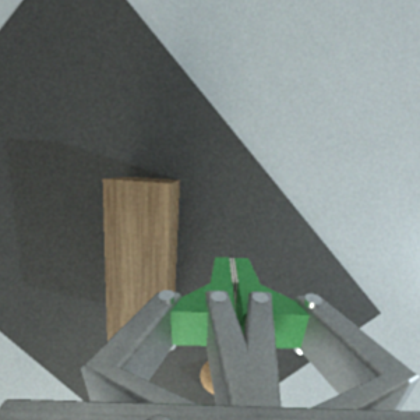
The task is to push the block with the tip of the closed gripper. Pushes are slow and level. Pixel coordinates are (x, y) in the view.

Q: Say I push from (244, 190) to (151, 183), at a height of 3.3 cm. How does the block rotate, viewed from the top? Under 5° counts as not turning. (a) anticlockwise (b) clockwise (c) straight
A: a
